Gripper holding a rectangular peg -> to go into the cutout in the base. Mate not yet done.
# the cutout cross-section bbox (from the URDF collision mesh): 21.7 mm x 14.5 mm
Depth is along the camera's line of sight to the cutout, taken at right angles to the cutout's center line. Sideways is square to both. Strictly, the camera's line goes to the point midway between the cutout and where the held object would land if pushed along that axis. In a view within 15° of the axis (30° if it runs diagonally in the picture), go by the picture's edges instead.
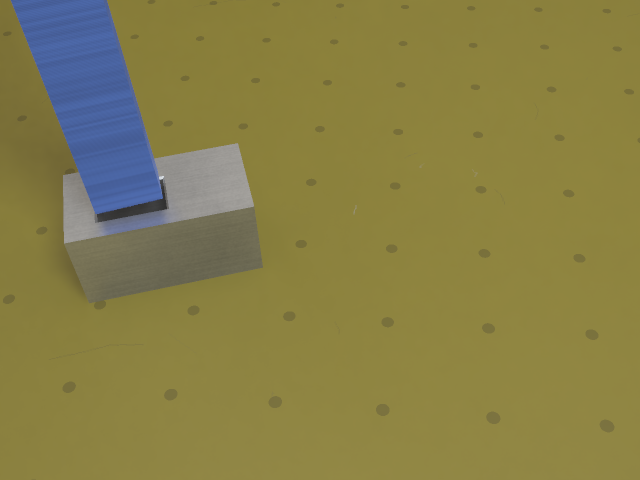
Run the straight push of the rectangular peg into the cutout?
Yes. It's lined up and straight, so slide it straight in.
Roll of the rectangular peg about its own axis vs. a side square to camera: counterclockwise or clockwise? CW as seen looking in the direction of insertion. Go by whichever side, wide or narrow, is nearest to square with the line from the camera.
Clockwise
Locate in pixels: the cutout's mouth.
(130, 198)
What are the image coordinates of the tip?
(128, 194)
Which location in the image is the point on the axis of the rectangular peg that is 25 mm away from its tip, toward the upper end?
(106, 132)
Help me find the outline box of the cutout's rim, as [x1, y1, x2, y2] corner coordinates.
[95, 177, 166, 221]
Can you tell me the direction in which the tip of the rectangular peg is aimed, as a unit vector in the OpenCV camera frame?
[0.07, 0.69, 0.72]
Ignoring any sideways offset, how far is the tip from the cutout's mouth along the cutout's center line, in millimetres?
1.9 mm
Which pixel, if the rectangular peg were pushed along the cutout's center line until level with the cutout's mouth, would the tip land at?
(129, 199)
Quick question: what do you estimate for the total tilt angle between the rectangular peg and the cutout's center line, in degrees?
2
